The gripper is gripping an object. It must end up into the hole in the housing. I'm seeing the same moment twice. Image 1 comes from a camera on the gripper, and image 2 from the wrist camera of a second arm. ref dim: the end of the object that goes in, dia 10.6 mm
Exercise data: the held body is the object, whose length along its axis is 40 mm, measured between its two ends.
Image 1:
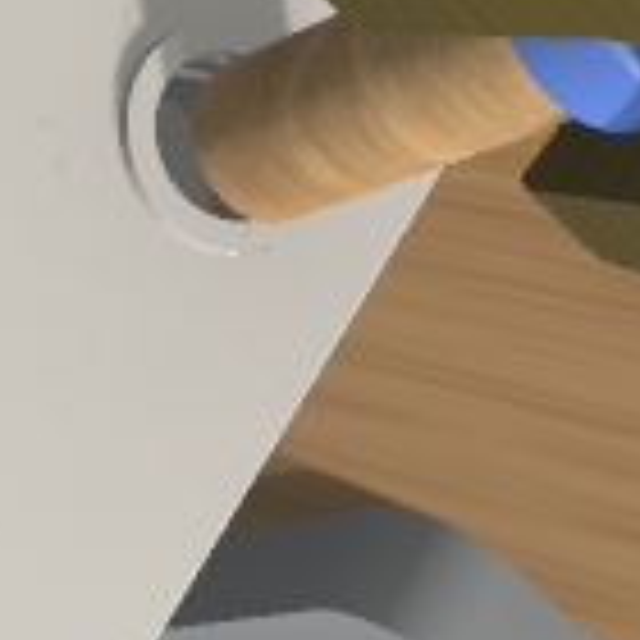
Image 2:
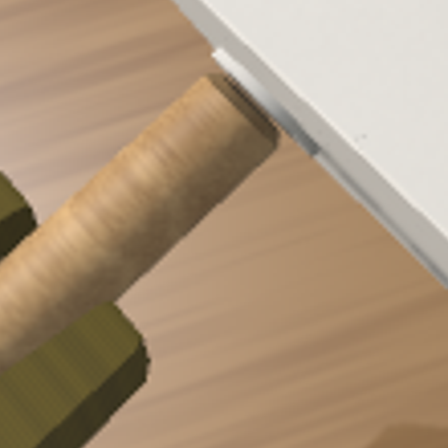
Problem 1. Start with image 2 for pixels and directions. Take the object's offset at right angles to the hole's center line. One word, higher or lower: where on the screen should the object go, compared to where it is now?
lower
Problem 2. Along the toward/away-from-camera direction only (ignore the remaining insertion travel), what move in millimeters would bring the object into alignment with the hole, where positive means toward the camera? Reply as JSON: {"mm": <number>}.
{"mm": 0.9}
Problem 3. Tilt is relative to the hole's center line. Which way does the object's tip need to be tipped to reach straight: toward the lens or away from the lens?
Away from the lens, by 5°.
